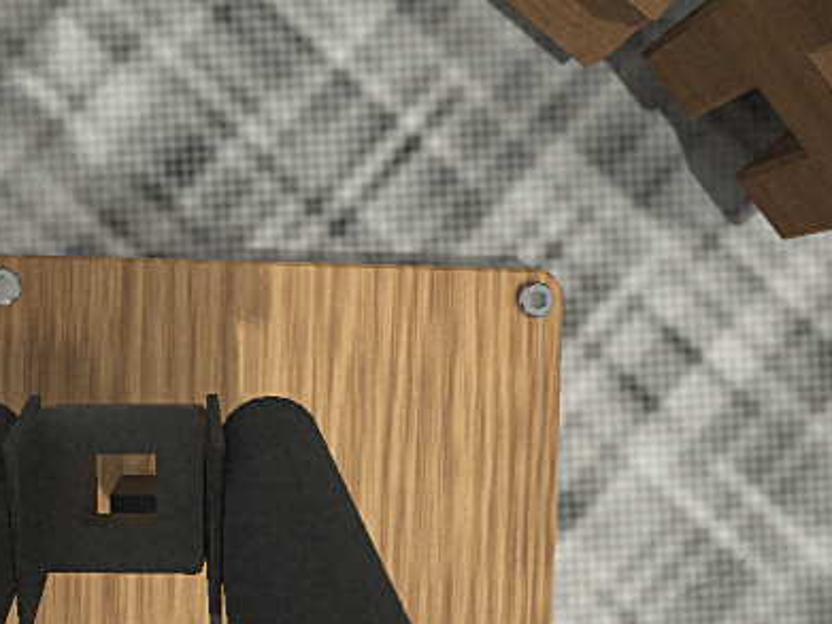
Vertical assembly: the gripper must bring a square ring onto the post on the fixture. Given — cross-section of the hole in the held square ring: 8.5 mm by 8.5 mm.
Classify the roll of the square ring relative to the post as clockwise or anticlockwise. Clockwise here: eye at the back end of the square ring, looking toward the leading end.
anticlockwise
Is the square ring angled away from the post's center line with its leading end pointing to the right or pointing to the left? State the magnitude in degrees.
right, 5°
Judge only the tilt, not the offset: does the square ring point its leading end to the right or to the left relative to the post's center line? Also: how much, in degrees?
right, 5°
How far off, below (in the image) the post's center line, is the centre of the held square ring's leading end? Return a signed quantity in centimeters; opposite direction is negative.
-0.69
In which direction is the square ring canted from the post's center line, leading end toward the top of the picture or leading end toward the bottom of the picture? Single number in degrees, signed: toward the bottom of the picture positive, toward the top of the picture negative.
-1
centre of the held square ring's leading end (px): (130, 479)
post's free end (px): (136, 522)
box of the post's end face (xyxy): [108, 494, 164, 549]
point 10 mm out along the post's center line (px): (131, 538)
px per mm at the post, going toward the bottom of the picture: 7.3
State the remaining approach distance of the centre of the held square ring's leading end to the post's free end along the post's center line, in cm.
Unclear from nearly end-on: roughly 0.00 to 1.00 cm. A look from the side would help.
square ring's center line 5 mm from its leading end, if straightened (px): (127, 485)
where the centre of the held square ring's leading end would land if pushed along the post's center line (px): (133, 472)
